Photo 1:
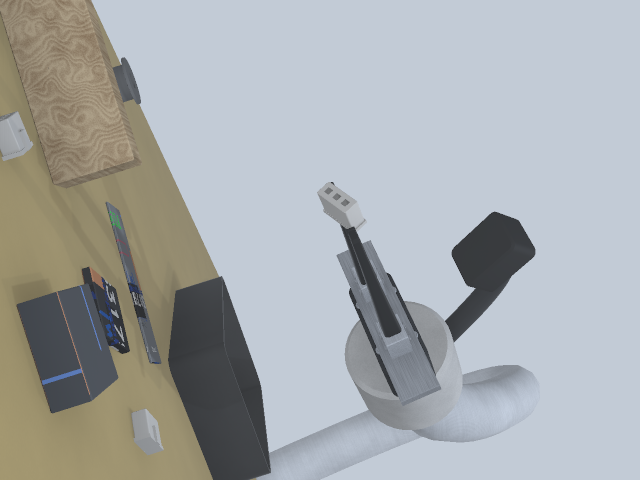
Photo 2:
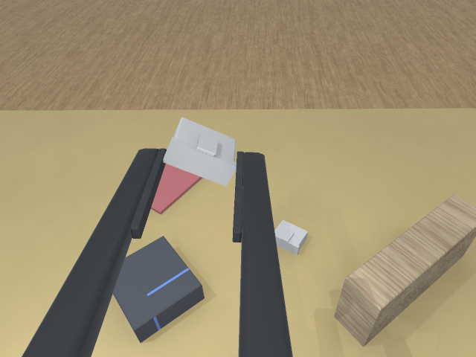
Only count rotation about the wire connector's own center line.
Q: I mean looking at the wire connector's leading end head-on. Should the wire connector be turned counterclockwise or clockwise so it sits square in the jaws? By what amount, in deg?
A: clockwise, 24°
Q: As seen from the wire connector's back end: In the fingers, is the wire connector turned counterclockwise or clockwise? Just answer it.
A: clockwise
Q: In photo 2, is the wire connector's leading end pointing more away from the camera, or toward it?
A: away
